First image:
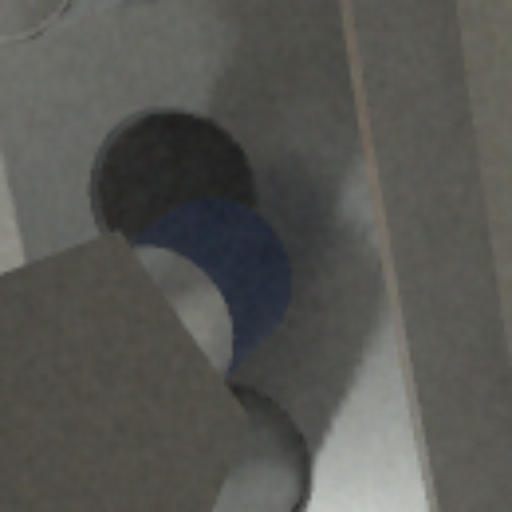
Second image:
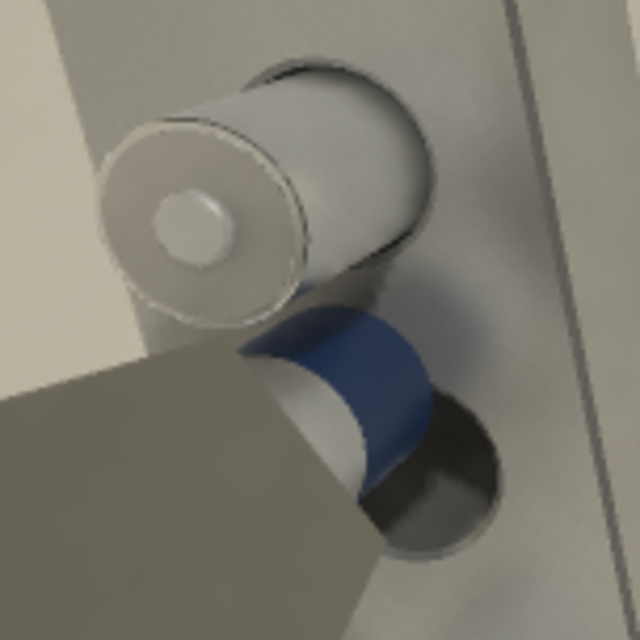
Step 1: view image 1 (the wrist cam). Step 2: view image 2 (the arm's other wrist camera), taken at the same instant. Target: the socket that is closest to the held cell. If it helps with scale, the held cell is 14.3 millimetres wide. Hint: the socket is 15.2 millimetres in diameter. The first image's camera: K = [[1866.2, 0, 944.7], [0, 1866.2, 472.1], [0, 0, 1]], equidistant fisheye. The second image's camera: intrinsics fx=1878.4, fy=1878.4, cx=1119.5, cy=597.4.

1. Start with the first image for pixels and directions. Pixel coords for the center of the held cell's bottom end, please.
[218, 275]
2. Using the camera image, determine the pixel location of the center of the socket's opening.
[172, 198]
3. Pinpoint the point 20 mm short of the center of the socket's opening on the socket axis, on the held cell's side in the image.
[77, 264]
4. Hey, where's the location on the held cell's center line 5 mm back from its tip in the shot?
[197, 292]
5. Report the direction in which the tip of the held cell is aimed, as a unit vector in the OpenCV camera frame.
[0.00, -0.39, 0.92]
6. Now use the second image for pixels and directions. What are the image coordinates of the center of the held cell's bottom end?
[346, 388]
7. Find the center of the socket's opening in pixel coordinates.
[403, 470]
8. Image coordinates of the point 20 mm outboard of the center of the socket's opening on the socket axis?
[309, 558]
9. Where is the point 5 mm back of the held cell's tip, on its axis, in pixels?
[323, 406]
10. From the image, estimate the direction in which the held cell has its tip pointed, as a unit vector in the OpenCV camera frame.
[0.00, -0.39, 0.92]
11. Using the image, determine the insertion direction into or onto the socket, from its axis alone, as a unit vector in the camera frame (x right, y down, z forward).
[0.00, -0.39, 0.92]
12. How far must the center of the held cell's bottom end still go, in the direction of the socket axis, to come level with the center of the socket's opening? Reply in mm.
0.2 mm
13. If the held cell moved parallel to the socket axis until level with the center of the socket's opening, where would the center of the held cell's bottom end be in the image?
[347, 388]
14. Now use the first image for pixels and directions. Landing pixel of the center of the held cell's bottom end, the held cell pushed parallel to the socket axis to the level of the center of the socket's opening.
[219, 274]
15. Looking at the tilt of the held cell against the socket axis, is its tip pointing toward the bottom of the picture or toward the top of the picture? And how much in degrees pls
0°
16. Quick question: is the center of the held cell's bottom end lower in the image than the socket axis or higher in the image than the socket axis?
lower
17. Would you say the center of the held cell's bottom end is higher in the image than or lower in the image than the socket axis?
lower
